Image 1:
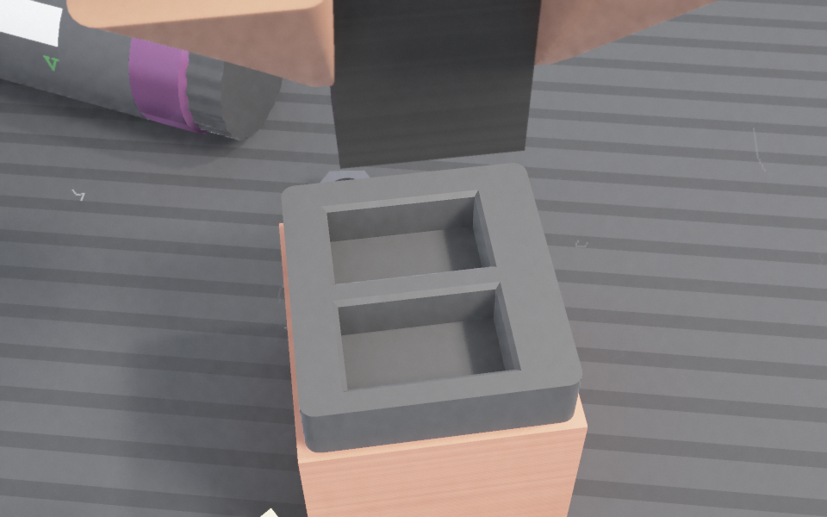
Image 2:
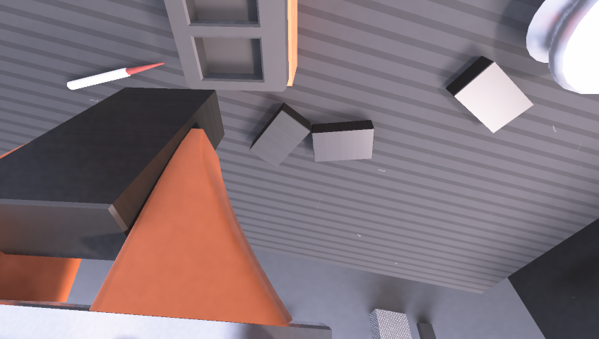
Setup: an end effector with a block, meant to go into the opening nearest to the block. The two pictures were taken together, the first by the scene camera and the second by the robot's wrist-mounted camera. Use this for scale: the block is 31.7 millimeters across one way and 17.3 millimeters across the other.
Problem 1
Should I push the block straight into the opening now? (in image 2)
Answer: Yes. It's lined up and straight, so push it straight in.
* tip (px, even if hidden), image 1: (425, 126)
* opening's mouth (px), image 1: (424, 334)
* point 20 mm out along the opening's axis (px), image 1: (424, 279)
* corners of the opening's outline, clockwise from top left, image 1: (337, 304), (496, 286), (514, 366), (347, 386)
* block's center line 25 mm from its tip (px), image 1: (427, 11)
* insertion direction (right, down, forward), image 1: [0.00, 0.63, 0.78]
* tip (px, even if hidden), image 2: (178, 111)
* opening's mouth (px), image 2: (229, 60)
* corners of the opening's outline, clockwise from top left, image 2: (192, 37), (259, 39), (262, 80), (202, 78)
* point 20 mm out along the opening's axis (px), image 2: (217, 70)
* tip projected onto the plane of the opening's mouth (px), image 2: (229, 62)
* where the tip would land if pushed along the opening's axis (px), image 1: (424, 339)
